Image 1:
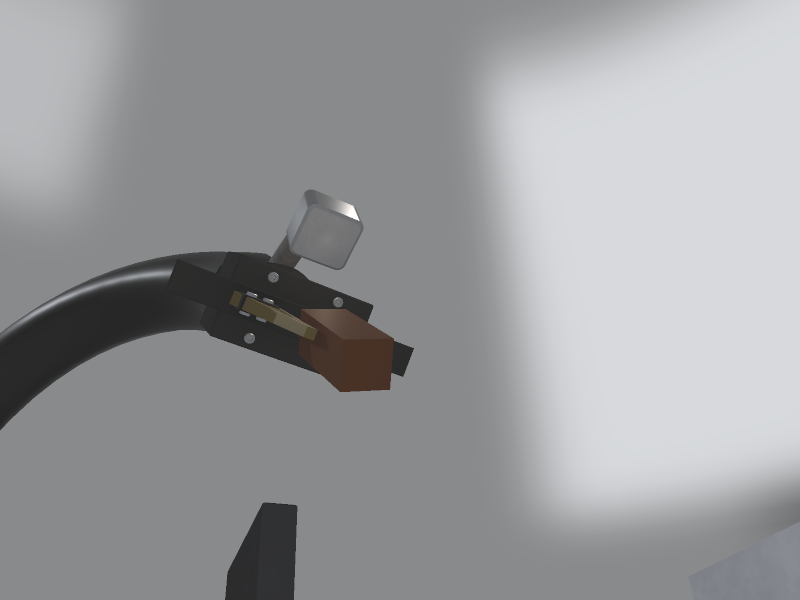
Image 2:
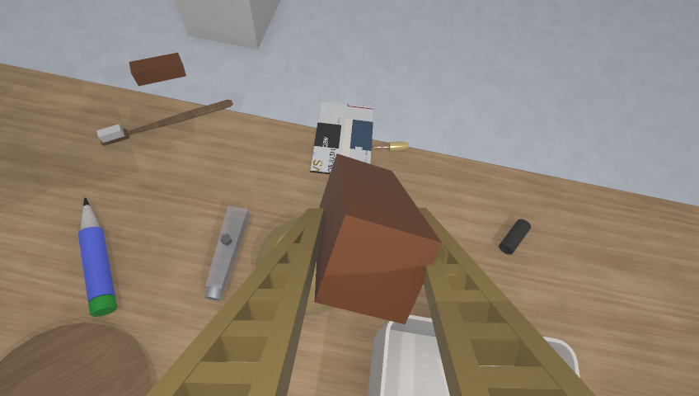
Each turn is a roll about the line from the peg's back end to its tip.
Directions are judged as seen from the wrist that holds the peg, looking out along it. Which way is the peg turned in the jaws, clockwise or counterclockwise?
clockwise

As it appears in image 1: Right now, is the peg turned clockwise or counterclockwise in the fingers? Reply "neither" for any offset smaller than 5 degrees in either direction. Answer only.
counterclockwise

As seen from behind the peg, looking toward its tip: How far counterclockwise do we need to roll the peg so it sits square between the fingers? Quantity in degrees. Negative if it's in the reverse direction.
+20
